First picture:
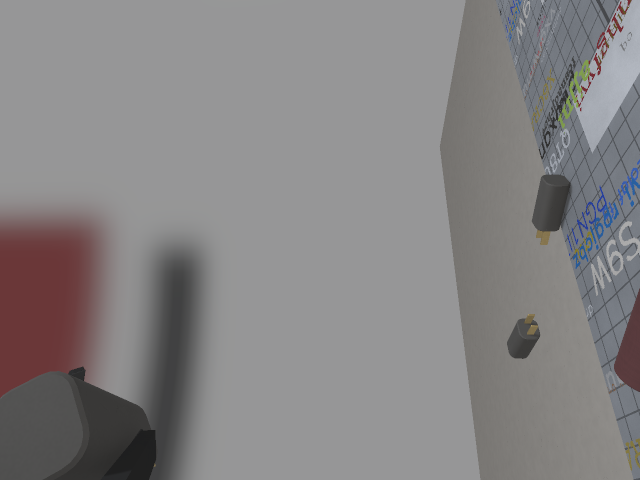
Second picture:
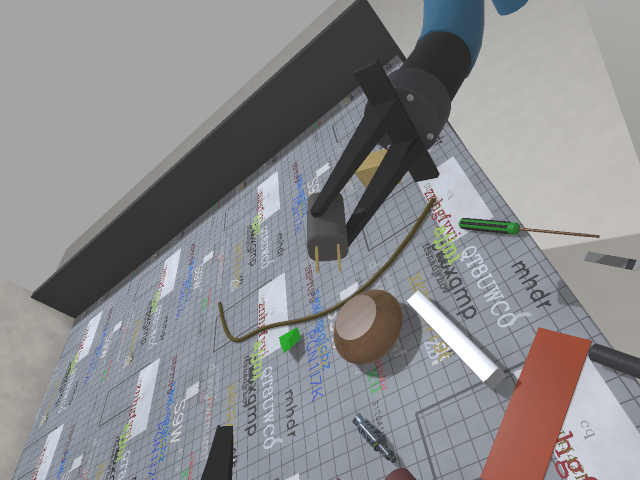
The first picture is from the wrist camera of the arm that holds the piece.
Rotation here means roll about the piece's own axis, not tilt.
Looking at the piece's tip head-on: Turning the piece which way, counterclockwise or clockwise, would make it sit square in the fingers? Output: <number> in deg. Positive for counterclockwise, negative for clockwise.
26

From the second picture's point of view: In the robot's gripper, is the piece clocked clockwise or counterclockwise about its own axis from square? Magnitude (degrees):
clockwise, 26 degrees

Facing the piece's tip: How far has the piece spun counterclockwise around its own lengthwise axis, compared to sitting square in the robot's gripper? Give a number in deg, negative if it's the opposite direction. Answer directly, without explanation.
-26

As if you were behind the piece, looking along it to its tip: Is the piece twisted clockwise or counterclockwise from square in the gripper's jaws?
counterclockwise
